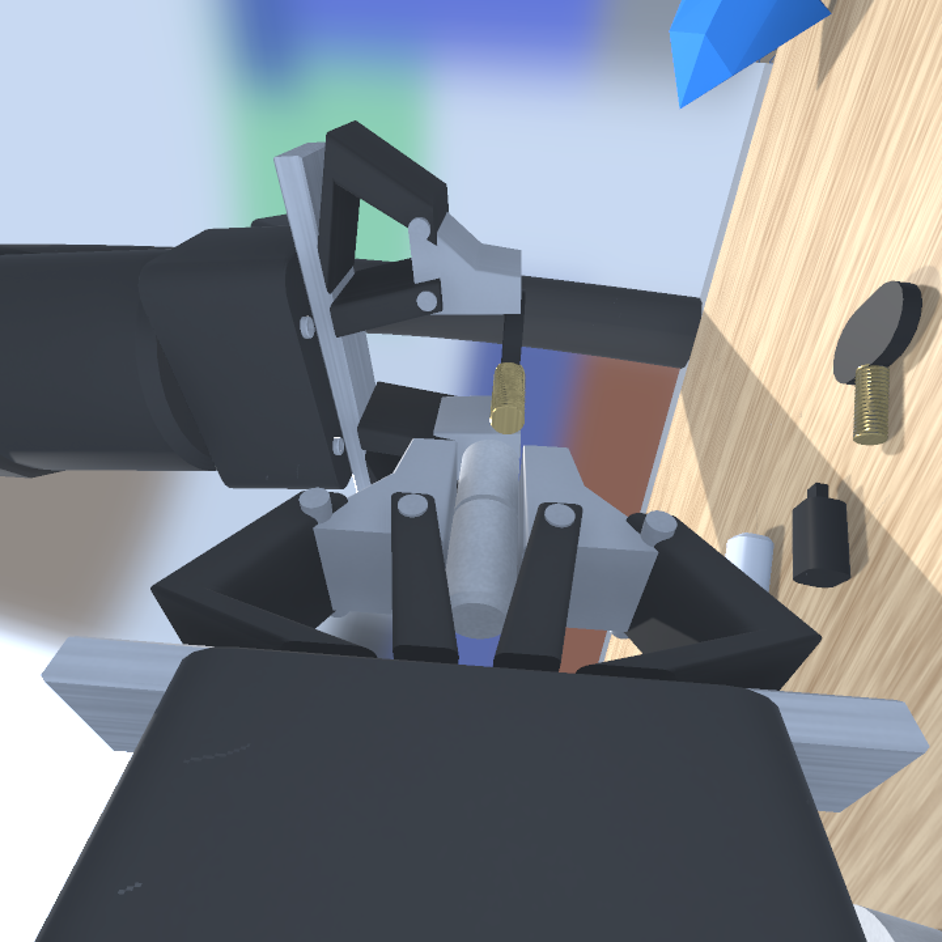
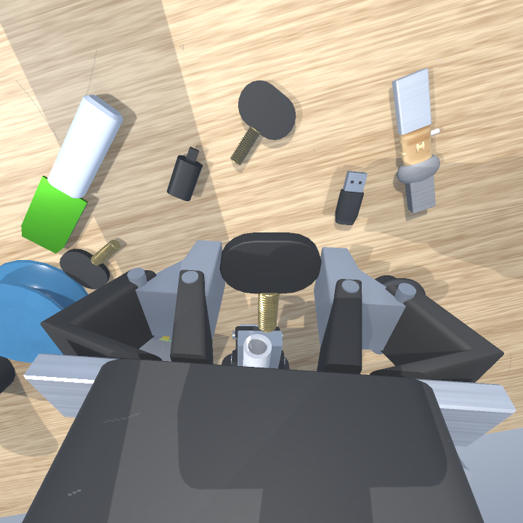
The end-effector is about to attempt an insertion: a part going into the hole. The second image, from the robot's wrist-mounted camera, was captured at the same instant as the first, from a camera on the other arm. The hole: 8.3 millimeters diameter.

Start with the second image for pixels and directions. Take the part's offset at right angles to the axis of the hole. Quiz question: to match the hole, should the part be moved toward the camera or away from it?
Toward it

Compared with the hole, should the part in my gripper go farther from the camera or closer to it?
It should go closer to the camera.

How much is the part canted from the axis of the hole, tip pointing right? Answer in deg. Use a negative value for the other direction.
1.8

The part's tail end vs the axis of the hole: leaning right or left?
Left

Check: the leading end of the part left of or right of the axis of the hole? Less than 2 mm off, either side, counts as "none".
Right

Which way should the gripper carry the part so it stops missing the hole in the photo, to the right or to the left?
It should carry it to the left.
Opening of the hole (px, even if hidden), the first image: x=490, y=462
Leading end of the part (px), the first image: x=507, y=421
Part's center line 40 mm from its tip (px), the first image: x=511, y=343
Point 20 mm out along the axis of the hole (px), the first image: x=495, y=409
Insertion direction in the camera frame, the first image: [-0.08, 0.65, -0.76]
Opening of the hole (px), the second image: x=257, y=346
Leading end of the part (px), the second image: x=267, y=325
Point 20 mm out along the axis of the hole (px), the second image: x=260, y=316
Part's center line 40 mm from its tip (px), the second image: x=271, y=249
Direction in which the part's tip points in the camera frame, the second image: [-0.02, 0.76, 0.66]
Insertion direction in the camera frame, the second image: [-0.05, 0.75, 0.65]
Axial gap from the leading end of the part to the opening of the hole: 10.8 mm
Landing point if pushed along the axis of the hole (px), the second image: x=265, y=340
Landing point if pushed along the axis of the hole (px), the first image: x=505, y=450
